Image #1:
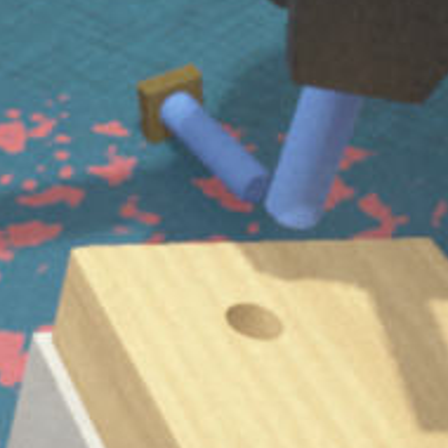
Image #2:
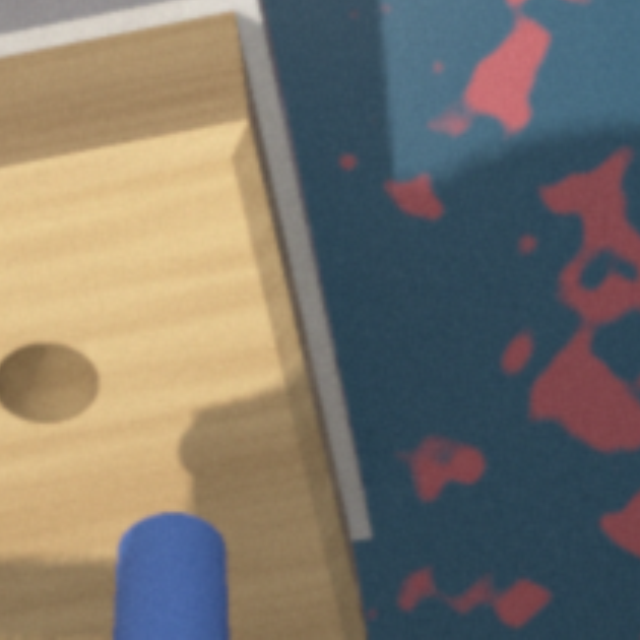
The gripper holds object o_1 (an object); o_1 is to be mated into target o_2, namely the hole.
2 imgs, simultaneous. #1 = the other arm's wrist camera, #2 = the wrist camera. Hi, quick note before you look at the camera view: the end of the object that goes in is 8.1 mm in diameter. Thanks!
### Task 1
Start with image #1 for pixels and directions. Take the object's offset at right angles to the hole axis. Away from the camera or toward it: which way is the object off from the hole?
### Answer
away
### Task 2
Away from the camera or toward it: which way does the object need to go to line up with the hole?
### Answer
toward
